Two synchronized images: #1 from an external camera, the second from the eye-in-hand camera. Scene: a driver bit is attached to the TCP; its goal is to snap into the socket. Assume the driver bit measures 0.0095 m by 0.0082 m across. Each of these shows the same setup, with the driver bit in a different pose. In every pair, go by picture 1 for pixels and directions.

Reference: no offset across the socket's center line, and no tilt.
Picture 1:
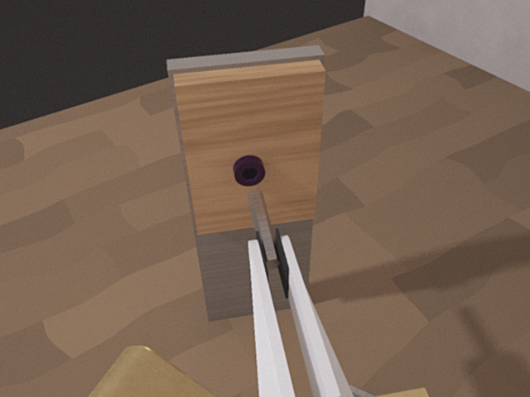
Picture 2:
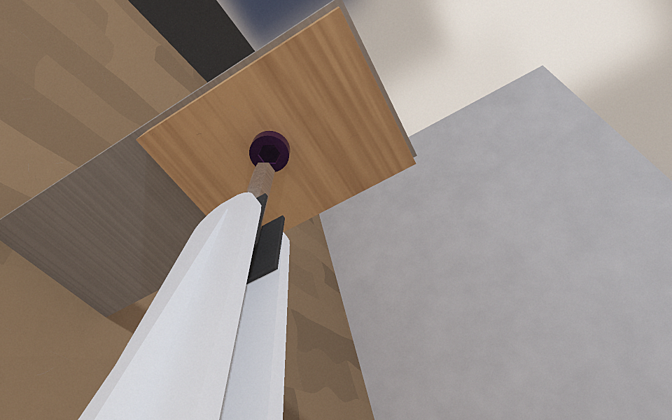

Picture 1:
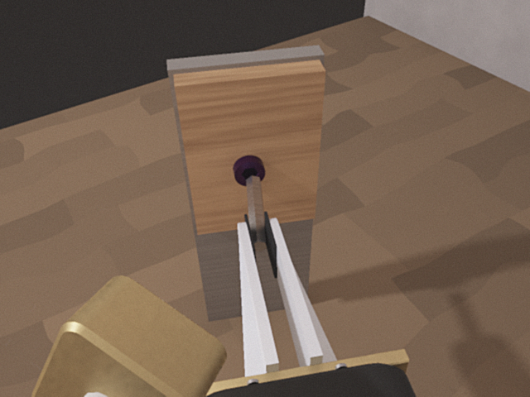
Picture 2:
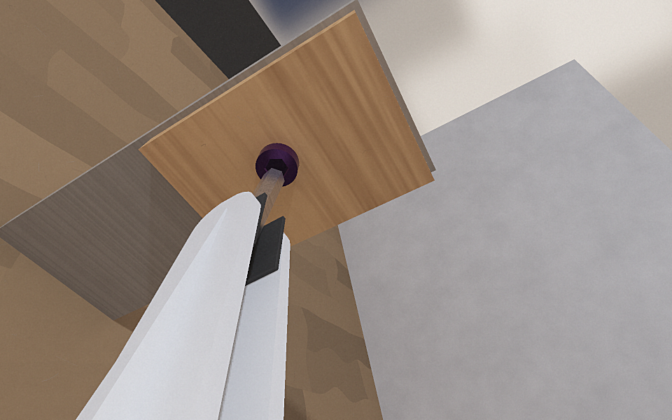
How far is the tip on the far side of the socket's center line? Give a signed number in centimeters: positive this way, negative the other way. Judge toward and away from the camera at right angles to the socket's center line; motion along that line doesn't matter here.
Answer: 0.12

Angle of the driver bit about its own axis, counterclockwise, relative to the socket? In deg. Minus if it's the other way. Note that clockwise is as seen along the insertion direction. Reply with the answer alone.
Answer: -18

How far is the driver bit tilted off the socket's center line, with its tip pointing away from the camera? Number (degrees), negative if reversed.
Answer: 1
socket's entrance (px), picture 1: [250, 174]
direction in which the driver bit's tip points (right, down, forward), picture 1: [-0.07, -0.66, 0.74]
